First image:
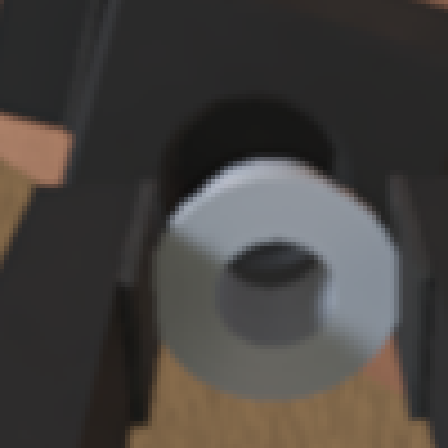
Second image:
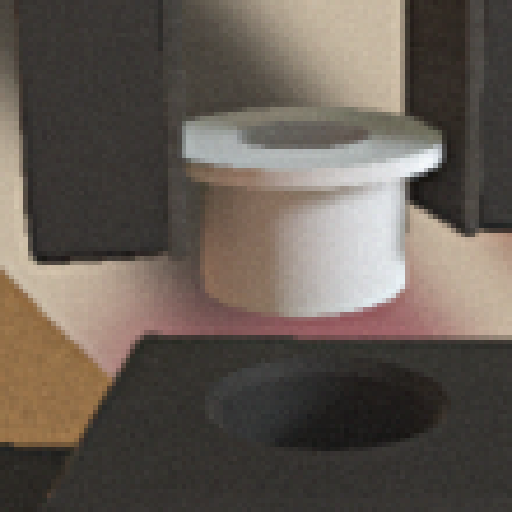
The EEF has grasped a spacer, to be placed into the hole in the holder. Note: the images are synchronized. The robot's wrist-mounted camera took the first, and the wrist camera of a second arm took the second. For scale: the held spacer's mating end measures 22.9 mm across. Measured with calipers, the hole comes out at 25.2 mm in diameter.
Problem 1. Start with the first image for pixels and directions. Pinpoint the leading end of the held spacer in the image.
[270, 239]
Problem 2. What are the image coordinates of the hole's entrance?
[255, 183]
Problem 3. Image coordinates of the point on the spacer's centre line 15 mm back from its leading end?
[274, 289]
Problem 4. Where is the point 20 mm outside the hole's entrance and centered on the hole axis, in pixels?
[254, 247]
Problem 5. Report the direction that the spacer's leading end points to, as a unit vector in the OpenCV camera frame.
[-0.03, -0.21, 0.98]
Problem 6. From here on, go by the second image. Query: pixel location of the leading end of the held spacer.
[304, 278]
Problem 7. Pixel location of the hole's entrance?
[327, 399]
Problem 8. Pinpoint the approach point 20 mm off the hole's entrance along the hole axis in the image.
[327, 232]
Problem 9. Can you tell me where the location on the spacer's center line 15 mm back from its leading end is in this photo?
[302, 149]
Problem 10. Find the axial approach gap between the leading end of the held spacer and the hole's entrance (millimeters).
14 mm
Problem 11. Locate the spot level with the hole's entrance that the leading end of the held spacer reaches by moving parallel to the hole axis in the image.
[305, 395]
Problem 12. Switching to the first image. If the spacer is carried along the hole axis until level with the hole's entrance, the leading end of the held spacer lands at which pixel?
[270, 195]
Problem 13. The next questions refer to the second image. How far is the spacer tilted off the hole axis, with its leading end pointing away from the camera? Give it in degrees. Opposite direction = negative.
3
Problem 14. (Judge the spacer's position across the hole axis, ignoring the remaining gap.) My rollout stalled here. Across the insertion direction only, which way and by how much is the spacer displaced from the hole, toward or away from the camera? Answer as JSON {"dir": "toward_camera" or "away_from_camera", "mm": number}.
{"dir": "away_from_camera", "mm": 1}
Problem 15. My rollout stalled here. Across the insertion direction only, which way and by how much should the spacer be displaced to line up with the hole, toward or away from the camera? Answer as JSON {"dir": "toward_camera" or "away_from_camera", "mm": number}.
{"dir": "toward_camera", "mm": 1}
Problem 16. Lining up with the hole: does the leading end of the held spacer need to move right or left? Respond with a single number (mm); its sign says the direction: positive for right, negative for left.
3
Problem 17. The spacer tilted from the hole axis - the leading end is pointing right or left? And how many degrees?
Right, 1°
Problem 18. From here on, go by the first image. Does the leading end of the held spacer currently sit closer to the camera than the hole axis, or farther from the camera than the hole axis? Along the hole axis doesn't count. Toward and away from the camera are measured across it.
Farther
